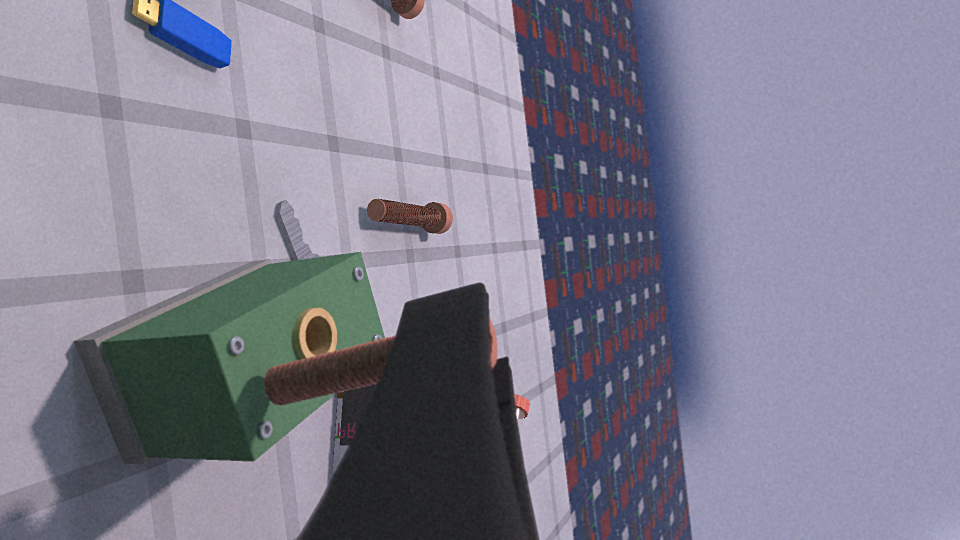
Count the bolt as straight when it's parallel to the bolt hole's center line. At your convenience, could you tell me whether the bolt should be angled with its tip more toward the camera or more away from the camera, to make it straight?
Away

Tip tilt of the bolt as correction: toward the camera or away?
As correction, the tip should be tilted 3° away from the camera.

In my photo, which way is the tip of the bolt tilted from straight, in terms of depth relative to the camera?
Toward the camera

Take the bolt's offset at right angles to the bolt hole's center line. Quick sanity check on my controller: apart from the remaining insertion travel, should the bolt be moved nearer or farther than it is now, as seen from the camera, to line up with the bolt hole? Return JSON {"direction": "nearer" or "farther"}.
{"direction": "farther"}

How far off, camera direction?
19.5 mm too close to the camera.

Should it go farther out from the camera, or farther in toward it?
Farther out from the camera, 19.5 mm.

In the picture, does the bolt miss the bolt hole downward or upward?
It misses downward in the picture.

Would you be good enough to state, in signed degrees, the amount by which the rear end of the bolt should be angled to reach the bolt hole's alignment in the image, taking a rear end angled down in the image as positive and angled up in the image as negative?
+9°

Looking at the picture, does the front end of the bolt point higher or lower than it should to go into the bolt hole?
lower
